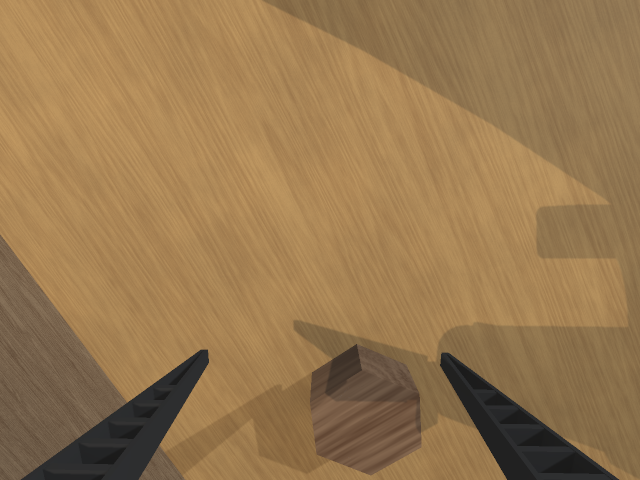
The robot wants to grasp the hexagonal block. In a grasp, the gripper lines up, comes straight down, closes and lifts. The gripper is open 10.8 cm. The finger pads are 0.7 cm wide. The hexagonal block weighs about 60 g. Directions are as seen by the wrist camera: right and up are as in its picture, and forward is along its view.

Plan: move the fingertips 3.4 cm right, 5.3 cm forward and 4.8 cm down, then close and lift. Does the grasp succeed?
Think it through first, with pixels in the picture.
Open fingertips: (292, 395) and (458, 398)
Their height above the table: 1.2 cm
Way in: clear.
The fingers overlap it by 1.5 cm from their tips.
Width at the pads: 6.5 cm
Once gripped, the pads press on it head-on.
Weight: about 60 g
Center of mass: (363, 407), 0.7 cm horizontally from the middle of where it's gripped
The pads can hold that.
Answer: Yes.
